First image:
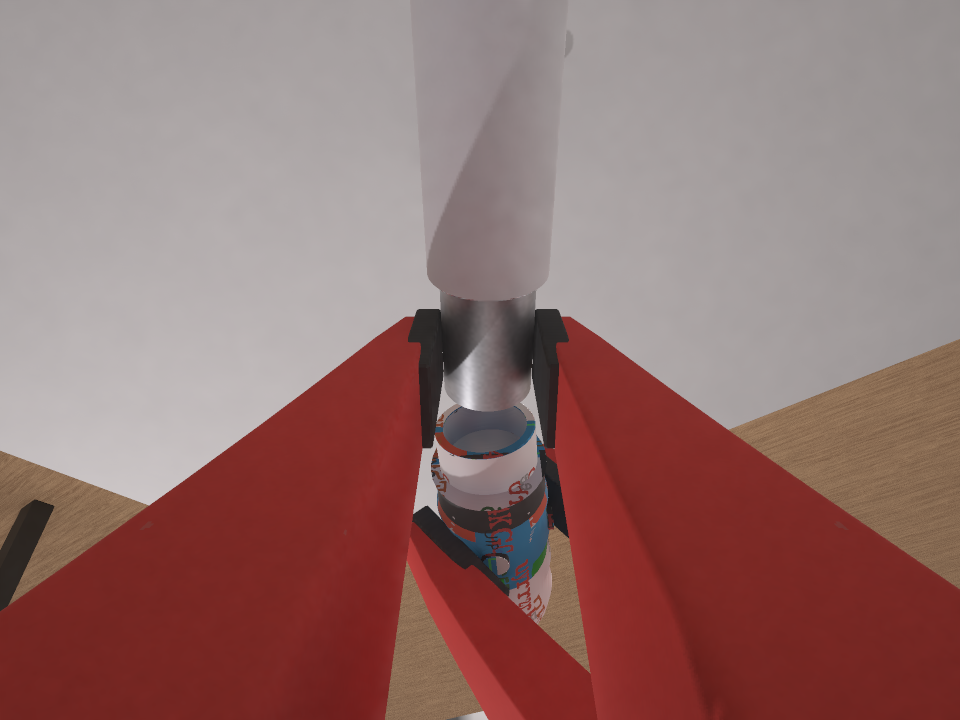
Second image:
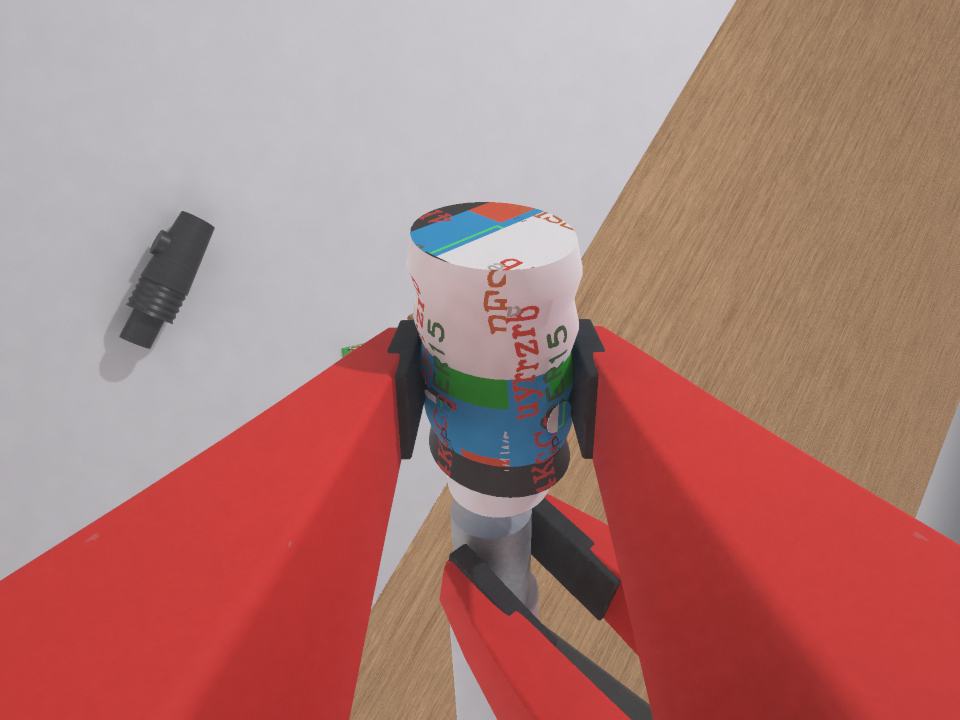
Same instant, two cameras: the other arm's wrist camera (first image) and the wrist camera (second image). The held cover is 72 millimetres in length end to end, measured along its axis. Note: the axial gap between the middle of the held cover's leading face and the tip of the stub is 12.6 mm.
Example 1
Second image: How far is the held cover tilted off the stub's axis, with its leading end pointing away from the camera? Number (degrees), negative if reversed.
7
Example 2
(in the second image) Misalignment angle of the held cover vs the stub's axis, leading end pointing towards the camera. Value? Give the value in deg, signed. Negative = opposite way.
-7
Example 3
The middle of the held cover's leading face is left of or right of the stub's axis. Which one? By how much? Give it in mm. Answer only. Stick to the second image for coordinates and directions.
right, 2 mm
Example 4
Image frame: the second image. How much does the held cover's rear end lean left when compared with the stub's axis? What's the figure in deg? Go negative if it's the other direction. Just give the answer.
1
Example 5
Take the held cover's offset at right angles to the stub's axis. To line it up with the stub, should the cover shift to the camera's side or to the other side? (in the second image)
the other side
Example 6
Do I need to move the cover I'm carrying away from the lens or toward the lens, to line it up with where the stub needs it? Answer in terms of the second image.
I need to move it away from the lens.
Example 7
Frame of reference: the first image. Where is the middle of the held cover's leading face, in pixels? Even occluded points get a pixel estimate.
(484, 424)
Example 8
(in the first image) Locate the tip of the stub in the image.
(487, 383)
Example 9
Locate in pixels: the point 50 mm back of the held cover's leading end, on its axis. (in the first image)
(498, 547)
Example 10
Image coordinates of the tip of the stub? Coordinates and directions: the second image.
(491, 508)
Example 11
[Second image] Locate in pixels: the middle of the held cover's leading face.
(499, 477)
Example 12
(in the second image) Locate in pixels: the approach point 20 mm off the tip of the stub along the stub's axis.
(489, 452)
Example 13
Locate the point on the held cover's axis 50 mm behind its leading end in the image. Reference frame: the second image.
(494, 323)
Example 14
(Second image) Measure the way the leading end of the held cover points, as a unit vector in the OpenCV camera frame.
[0.04, 0.81, 0.58]
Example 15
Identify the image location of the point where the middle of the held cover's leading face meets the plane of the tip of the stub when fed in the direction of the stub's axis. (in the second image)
(499, 511)
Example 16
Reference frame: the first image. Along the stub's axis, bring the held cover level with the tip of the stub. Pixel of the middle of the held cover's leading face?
(484, 389)
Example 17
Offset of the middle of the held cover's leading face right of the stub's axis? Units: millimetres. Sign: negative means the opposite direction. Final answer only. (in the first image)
-1
